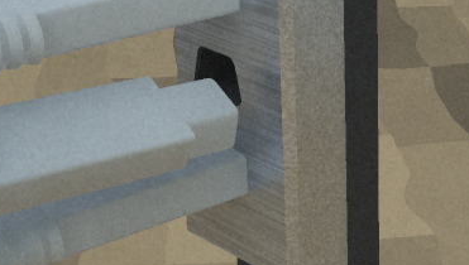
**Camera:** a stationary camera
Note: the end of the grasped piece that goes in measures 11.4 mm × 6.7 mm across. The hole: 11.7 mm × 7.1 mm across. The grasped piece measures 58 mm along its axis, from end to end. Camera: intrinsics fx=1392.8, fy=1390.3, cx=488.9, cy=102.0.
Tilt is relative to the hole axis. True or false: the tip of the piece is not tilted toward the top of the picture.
True
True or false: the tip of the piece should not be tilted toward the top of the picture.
False
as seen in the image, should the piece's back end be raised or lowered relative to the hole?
it should be lowered.
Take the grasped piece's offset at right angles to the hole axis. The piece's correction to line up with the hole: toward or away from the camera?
Away
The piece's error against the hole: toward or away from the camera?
Toward
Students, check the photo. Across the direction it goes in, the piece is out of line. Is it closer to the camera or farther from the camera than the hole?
Closer
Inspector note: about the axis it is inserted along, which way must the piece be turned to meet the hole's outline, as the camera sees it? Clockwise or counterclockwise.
counterclockwise
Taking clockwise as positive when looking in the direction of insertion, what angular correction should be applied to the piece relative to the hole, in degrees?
-27°
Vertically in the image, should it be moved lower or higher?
Higher
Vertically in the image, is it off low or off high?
Low
